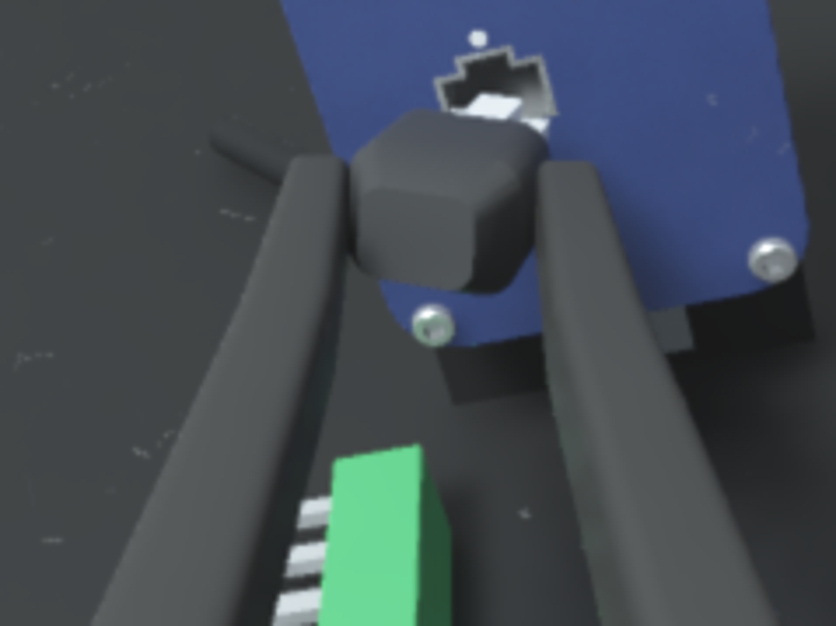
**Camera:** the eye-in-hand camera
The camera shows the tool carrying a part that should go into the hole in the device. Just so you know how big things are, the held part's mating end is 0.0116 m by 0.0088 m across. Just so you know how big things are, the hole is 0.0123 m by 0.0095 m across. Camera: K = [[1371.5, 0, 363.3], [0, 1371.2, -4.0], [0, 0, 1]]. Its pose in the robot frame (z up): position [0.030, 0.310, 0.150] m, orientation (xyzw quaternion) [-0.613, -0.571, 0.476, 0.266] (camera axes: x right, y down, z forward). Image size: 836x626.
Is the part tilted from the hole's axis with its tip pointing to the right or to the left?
right
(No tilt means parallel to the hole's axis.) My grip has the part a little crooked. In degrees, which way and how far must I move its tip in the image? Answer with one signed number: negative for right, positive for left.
14.0°
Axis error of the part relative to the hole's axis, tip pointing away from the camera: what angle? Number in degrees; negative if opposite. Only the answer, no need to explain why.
17.0
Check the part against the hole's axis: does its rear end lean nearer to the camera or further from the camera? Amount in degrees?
17.0° nearer
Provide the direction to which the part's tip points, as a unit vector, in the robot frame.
[-0.94, 0.14, -0.32]
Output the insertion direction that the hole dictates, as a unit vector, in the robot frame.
[-1.00, -0.05, 0.00]
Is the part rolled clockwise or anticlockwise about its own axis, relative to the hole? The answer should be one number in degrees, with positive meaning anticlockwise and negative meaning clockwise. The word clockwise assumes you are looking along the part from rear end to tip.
-15.4
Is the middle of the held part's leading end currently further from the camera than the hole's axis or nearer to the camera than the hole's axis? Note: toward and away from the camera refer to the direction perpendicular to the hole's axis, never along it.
further
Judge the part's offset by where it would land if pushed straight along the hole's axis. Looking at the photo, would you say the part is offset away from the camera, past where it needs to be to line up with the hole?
Yes
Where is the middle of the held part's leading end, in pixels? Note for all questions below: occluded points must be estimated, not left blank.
(500, 141)
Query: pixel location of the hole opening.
(495, 96)
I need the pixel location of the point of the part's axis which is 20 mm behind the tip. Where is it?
(456, 190)
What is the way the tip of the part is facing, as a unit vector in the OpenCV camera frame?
[0.32, -0.16, 0.93]
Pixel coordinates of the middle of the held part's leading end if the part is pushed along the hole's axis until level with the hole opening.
(497, 102)
